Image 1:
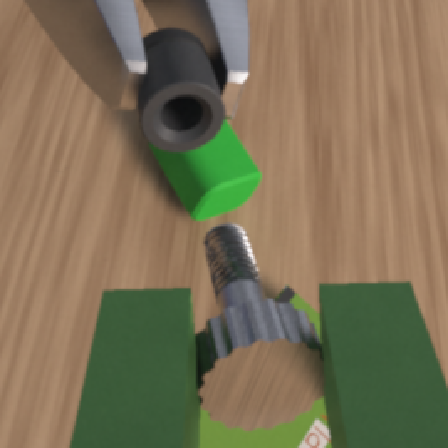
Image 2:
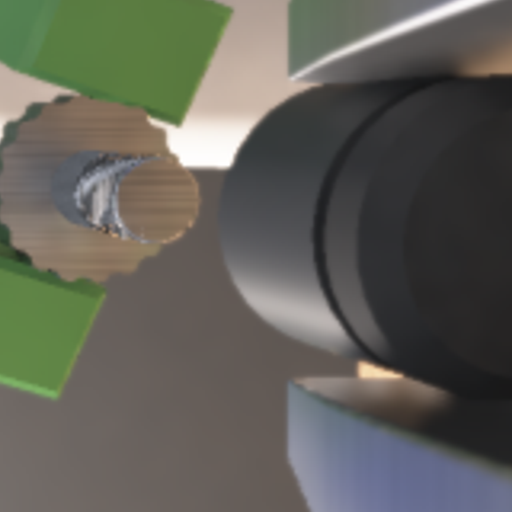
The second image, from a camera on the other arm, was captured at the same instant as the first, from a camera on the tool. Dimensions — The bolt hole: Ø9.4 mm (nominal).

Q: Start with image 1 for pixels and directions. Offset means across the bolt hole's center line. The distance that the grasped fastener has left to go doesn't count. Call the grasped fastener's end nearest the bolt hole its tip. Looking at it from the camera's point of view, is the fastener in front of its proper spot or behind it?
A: front
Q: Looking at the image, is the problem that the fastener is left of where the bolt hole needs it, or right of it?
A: It's right of it.
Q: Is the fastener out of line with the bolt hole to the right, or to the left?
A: right
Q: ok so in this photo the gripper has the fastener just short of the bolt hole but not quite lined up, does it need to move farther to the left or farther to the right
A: farther to the left
